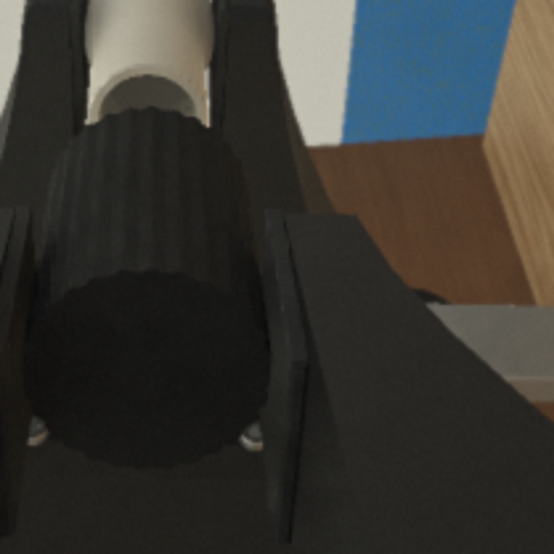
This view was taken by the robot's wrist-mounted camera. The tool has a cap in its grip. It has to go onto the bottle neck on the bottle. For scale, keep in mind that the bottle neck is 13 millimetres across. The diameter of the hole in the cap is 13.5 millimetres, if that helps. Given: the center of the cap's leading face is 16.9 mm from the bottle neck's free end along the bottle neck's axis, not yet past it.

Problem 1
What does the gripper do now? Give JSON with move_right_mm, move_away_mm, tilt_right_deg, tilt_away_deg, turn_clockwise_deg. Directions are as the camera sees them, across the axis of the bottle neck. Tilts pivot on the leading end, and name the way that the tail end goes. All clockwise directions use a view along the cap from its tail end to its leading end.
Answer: {"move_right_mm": -0.2, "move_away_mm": 0.0, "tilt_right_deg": 0, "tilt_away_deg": 0, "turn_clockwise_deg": 0}
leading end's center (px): (148, 197)
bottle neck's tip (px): (147, 120)
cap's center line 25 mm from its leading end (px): (146, 356)
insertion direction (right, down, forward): [0.03, -0.51, 0.86]
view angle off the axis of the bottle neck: 25 degrees
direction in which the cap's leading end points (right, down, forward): [0.03, -0.51, 0.86]
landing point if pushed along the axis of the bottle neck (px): (149, 120)
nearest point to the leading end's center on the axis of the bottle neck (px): (145, 197)
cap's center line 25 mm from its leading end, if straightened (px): (145, 356)
